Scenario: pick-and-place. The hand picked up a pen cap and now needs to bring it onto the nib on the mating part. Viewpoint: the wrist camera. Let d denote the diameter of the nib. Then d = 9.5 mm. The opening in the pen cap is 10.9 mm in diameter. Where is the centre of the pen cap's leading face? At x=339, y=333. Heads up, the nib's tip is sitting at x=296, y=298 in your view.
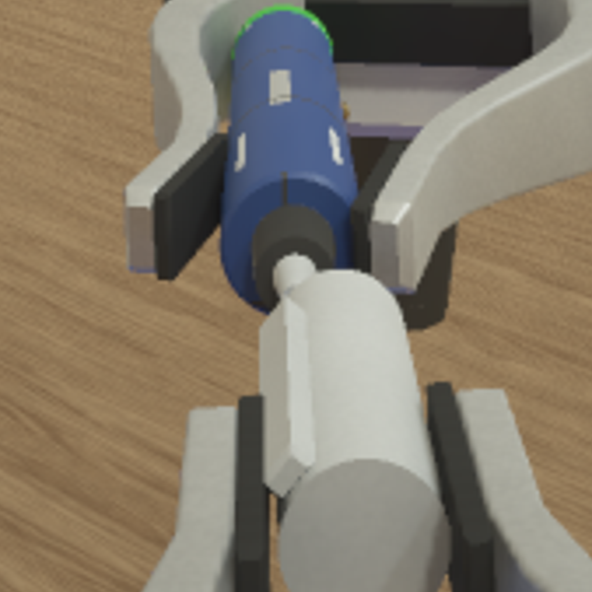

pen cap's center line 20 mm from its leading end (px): x=352, y=445
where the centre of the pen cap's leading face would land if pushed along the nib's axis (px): x=338, y=324
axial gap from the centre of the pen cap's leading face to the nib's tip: 1.9 mm
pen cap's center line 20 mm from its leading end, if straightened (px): x=352, y=445
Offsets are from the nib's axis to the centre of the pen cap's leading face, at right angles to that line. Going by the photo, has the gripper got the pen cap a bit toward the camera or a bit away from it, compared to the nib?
A bit away from the camera, 3.1 mm.
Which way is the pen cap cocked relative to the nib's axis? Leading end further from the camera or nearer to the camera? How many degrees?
0°
